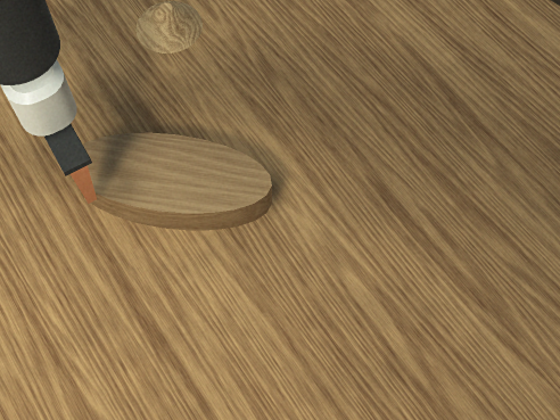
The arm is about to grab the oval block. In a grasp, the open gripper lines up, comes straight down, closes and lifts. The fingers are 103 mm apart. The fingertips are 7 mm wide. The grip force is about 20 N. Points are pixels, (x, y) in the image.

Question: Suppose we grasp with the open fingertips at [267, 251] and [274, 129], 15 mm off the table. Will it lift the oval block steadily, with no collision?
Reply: No
